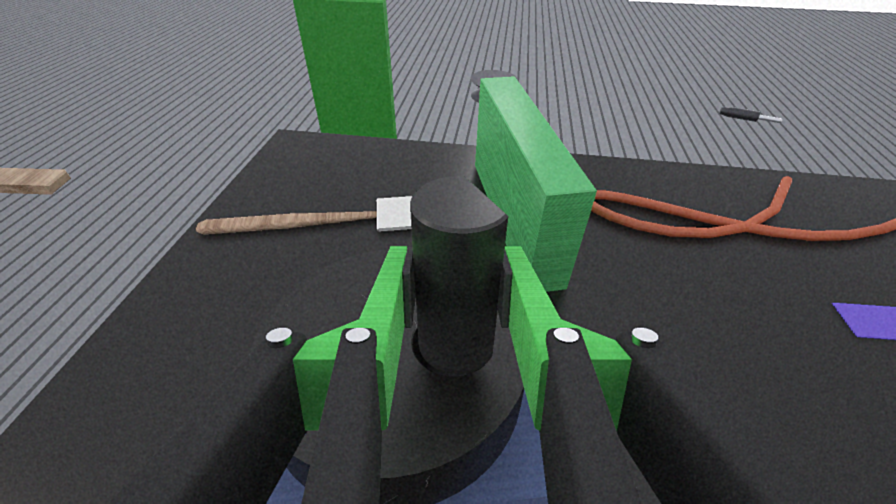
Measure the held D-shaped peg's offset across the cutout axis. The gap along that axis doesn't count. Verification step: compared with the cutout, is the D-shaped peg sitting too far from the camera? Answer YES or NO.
NO
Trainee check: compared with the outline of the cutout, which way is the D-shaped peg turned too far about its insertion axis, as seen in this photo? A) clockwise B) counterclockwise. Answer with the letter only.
B
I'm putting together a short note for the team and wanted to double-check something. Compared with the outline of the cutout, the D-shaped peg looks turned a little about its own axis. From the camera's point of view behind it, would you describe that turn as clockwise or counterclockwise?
Counterclockwise
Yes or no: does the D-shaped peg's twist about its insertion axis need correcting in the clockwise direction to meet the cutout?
Yes
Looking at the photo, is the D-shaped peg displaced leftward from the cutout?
No
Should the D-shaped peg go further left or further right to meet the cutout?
left
